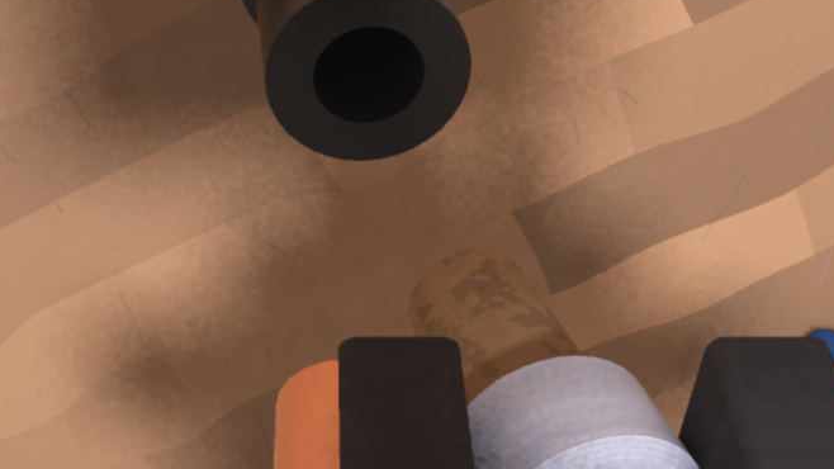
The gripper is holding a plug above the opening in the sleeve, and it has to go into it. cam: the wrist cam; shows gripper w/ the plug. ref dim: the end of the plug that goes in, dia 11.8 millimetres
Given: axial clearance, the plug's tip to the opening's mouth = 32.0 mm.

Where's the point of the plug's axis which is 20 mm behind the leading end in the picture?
x=558, y=465
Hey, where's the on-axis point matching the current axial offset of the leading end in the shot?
x=420, y=268
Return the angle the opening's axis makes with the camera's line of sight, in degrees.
32°
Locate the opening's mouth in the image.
x=368, y=75
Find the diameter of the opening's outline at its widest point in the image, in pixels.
112 px
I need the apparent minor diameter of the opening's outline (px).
95 px
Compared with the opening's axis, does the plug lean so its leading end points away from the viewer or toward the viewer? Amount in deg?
Away, 3°
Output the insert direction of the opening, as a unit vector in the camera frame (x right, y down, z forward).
[-0.10, -0.54, 0.84]
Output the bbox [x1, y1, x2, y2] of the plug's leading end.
[408, 249, 525, 350]
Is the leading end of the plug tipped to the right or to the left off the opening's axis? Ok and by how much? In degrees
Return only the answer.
Left, 8°
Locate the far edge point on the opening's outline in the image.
x=382, y=120
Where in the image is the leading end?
x=467, y=301
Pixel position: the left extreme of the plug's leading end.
x=410, y=322
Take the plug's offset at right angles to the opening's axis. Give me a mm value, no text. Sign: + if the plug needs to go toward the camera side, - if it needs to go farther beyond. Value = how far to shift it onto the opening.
5
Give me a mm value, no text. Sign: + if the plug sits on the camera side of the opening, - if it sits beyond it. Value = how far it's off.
-5
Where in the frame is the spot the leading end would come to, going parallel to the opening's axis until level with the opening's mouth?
x=407, y=105
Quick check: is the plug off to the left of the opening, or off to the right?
It's off to the right.
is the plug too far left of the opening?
no
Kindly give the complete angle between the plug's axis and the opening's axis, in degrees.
9°
